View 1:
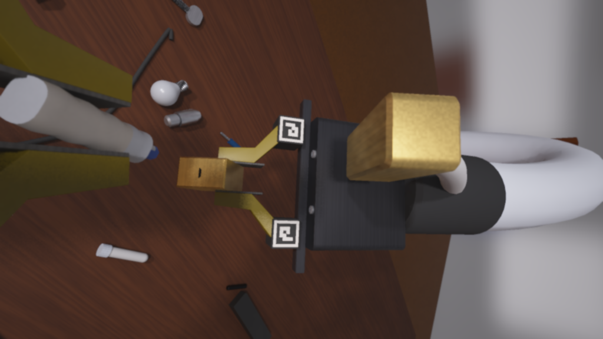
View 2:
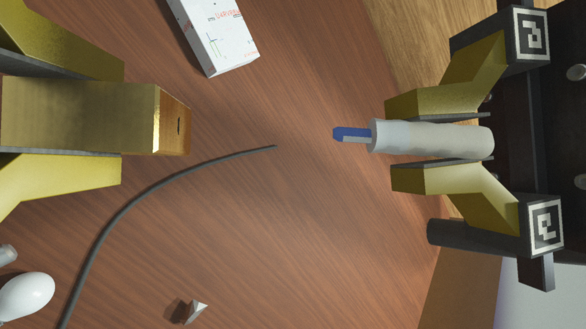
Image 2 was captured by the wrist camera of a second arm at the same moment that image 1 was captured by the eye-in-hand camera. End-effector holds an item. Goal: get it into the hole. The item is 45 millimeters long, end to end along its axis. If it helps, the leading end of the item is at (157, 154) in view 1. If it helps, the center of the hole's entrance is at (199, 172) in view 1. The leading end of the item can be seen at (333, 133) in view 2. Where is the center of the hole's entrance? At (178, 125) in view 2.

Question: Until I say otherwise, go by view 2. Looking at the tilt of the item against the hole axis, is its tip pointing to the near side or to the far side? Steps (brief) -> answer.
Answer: If it were straight, the item would be seen about 104° from end-on
It's seen about 101° from end-on
Its rear end leans 104 - 101 = 3° to the near side, so its tip points to the far side
Answer: far side

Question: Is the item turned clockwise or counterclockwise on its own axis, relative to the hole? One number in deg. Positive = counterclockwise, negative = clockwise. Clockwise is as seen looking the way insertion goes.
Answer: -20

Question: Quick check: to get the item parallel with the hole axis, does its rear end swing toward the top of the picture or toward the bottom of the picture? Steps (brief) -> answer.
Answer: Tip at (333, 133)
30 mm back along its center line: (434, 139)
If it were straight, that would be at (431, 136)
The difference has a component of 2.9 px toward the bottom of the picture
At about 3.41 px/mm, that's 2.9 / 3.41 = 0.9 mm
Its rear end leans asin(0.9 / 30) = 2° that way, so its tip points toward the top of the picture
Answer: up

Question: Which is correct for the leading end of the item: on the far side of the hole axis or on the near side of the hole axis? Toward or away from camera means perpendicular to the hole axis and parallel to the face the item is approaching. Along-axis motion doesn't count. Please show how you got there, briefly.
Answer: View 2: tip at (333, 133), hole at (178, 125)
View 1: tip at (157, 154), hole at (199, 172)
Let g be the gap along the axis, d the offset away from view 2's camera, and s the offset downward in view 2
s ≈ 0.3 mm
In view 2 it looks 40.5 mm out along the axis: 0.94 g + 0.33 d = 40.5
In view 1 it looks 15.3 mm out along the axis: 0.43 g + 0.84 d + 0.33 s = 15.3
Solving: g = 44.8 mm, d = -4.8 mm
Answer: near side

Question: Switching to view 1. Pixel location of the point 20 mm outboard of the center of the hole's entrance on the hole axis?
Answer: (180, 167)

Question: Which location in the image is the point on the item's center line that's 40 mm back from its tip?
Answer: (46, 109)

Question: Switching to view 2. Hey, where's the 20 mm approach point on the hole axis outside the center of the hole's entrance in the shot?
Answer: (248, 128)

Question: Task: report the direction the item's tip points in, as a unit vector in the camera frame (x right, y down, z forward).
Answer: [-1.00, -0.06, -0.04]

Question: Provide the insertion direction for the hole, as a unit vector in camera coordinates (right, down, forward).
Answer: [-1.00, -0.03, -0.09]

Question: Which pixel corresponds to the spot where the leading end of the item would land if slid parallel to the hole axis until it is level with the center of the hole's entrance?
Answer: (172, 126)

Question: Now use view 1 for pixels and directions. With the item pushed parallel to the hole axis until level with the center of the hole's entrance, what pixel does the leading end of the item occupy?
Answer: (208, 171)

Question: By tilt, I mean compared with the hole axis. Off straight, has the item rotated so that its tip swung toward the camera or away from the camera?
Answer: Away from the camera
